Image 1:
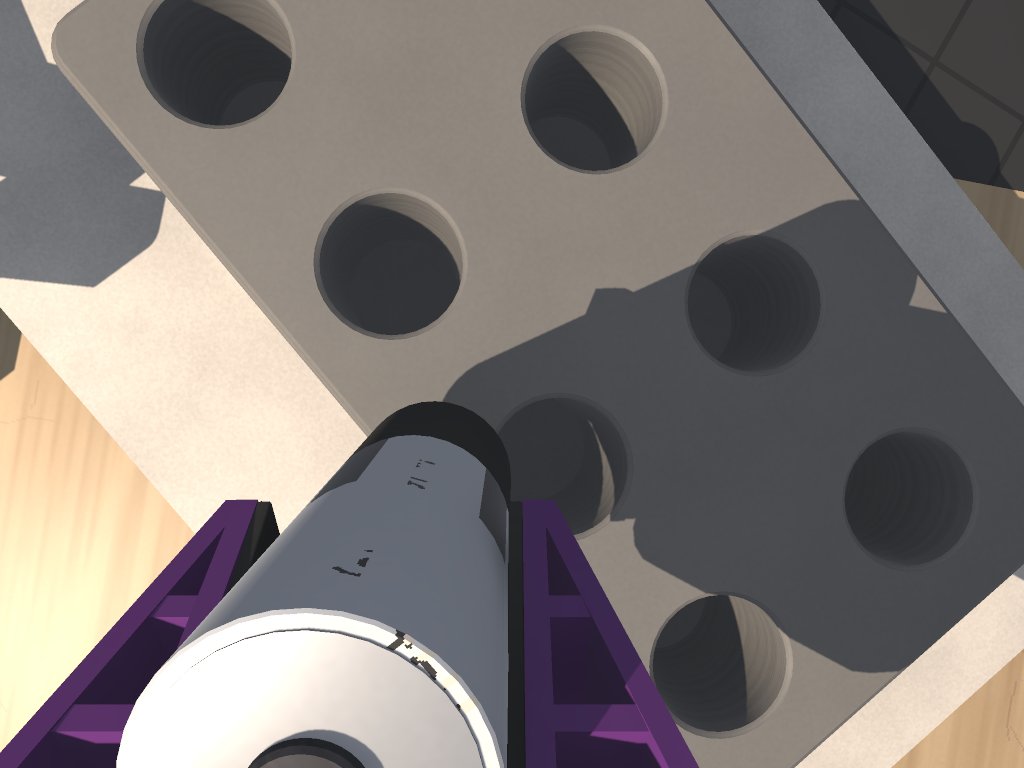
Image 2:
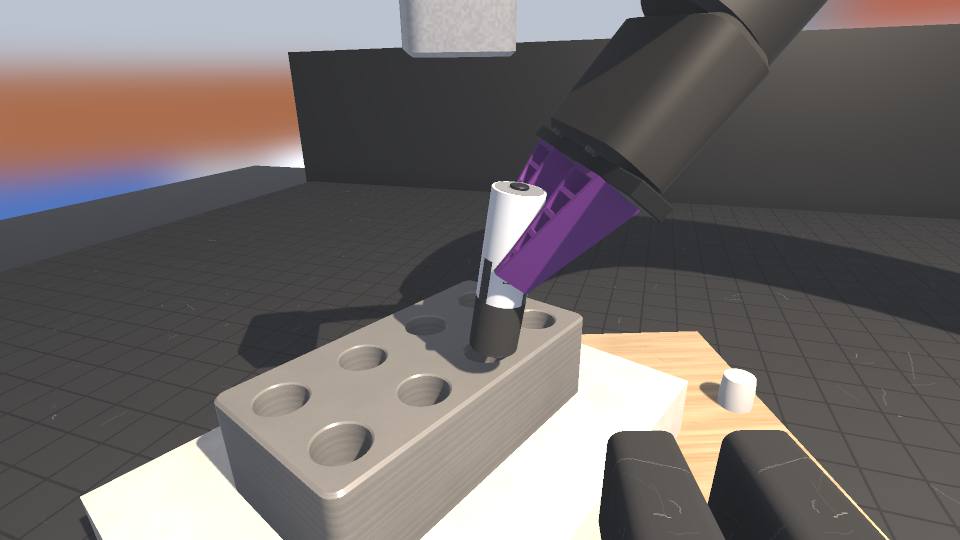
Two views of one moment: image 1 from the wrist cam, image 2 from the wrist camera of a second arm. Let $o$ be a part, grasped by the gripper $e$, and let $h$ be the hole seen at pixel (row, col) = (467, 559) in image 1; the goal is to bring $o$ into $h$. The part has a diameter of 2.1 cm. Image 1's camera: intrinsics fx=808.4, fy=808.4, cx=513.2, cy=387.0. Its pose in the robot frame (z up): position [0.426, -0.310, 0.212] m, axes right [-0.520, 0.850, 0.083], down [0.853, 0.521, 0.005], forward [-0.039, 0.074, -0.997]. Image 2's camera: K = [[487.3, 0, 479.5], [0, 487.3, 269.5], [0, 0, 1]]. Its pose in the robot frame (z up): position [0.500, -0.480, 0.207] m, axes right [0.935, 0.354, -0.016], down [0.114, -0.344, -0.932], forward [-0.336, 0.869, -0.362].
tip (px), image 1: (435, 475)
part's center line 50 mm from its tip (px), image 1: (373, 633)
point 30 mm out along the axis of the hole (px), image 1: (594, 493)
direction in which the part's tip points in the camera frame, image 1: [0.00, -0.14, 0.99]
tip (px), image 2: (493, 344)
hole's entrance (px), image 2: (486, 349)
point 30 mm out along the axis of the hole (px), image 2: (485, 292)
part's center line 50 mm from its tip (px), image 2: (511, 237)
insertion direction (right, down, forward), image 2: [0.02, 0.93, 0.36]
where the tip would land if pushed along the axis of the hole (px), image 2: (493, 371)
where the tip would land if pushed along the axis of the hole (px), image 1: (436, 465)

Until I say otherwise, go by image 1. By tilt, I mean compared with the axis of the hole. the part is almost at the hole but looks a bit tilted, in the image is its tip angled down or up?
its tip is angled up.

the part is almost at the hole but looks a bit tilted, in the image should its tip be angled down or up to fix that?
its tip should be angled down.

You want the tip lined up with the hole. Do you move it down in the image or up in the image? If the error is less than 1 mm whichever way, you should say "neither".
neither

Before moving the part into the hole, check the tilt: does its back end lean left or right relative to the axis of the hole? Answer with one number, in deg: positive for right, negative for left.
-5
